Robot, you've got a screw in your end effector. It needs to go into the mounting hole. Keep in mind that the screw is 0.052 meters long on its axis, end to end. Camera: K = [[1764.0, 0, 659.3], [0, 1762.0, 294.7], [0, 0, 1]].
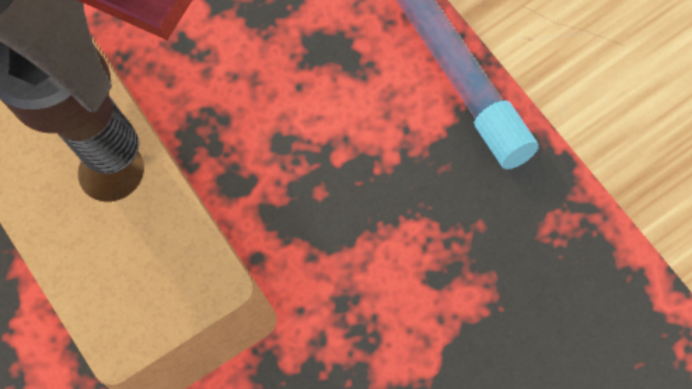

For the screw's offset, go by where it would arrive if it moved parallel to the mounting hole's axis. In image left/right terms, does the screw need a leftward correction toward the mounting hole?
Yes

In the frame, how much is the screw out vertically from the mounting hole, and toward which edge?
4.0 mm, toward the top edge

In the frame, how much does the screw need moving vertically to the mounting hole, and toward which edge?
4.0 mm, toward the bottom edge

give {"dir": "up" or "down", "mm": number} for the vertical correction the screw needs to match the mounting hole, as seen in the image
{"dir": "down", "mm": 4.0}
